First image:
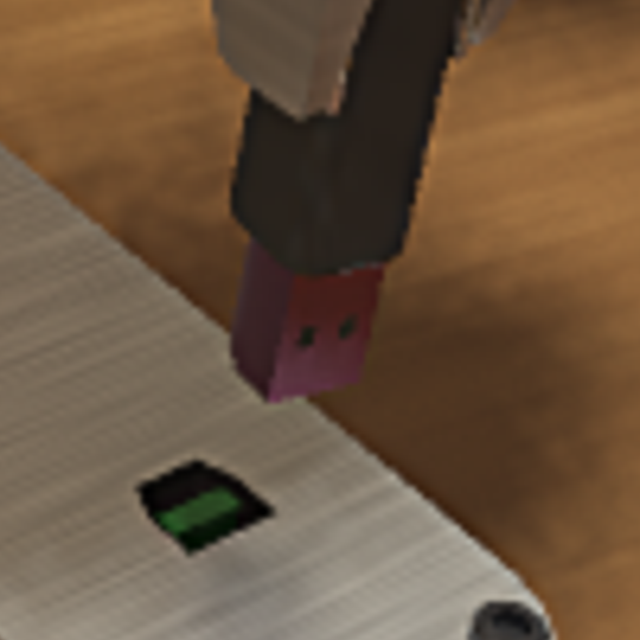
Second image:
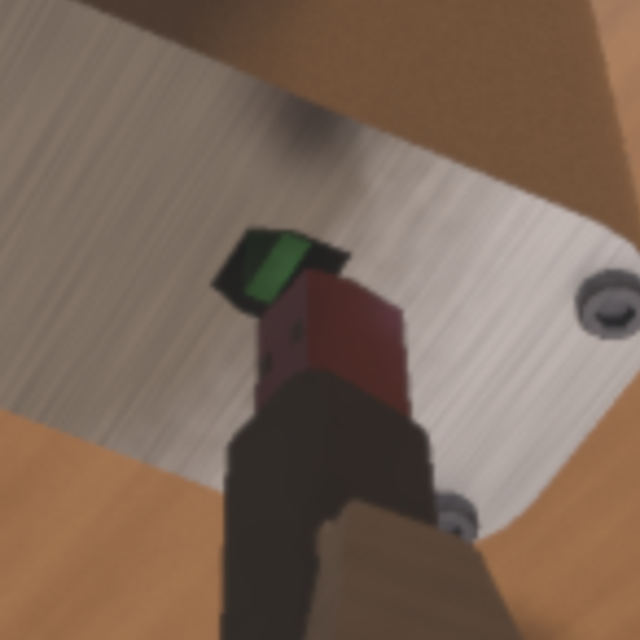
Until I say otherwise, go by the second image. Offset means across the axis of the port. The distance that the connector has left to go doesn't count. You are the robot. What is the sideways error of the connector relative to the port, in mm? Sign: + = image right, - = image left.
+3 mm
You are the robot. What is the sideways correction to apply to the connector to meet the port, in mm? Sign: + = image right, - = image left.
-3 mm
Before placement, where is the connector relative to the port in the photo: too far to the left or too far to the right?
It's too far to the right.
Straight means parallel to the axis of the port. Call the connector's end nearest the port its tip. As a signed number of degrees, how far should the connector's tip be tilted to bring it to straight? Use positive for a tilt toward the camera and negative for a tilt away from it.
+3.6°
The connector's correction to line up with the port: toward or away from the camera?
Away
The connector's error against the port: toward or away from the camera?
Toward
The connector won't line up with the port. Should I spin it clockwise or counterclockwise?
Spin it 9.1° counterclockwise.
